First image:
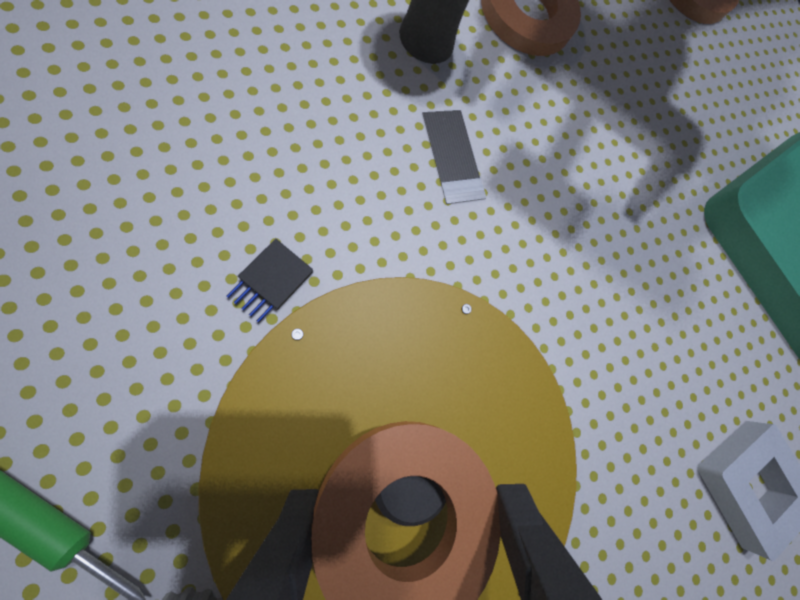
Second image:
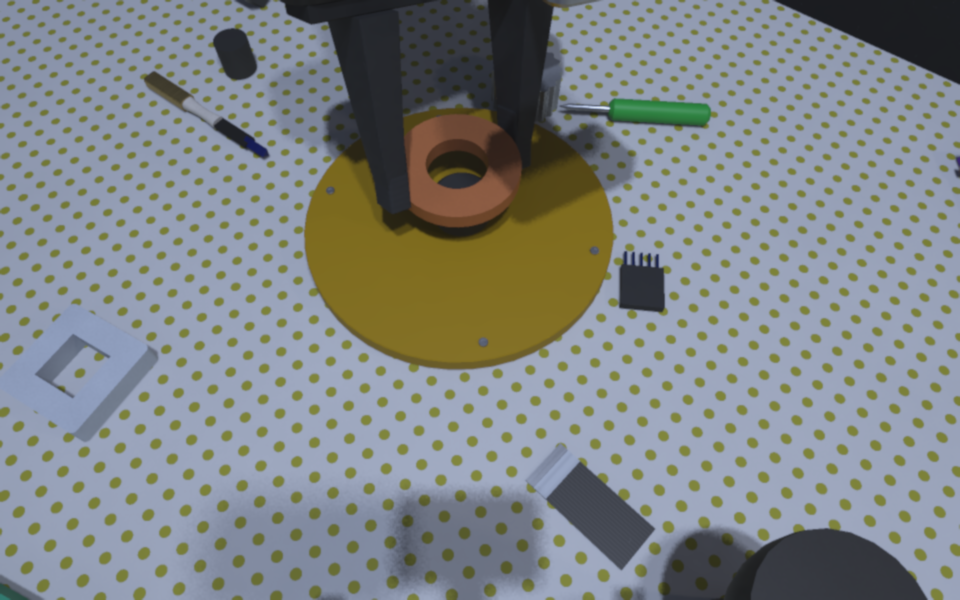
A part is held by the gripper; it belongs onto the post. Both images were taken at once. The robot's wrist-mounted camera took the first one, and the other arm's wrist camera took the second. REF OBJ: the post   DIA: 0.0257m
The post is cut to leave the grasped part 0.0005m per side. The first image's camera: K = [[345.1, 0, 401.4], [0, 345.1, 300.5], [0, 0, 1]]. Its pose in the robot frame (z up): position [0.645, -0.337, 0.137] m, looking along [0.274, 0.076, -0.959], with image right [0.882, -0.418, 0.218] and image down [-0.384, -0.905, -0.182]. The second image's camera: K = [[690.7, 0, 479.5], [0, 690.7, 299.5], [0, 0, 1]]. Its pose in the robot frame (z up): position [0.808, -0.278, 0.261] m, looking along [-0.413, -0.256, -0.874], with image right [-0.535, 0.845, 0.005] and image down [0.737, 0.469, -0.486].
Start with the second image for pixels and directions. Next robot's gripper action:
Shift the part 0.15 cm right and 0.89 cm to the near side. Then slide it straight on.
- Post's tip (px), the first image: [414, 483]
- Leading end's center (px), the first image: [405, 516]
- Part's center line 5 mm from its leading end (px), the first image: [410, 523]
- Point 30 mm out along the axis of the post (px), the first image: [448, 527]
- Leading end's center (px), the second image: [457, 174]
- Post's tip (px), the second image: [461, 192]
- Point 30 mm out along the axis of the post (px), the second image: [460, 144]
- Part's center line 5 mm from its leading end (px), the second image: [457, 167]
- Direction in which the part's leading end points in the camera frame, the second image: [-0.01, 0.46, 0.89]
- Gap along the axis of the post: 0.12 cm
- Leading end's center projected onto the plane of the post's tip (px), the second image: [457, 176]
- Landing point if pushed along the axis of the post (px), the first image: [405, 514]
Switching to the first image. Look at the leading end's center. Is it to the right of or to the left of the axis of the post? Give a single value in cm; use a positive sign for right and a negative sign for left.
-0.31
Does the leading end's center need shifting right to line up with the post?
Yes
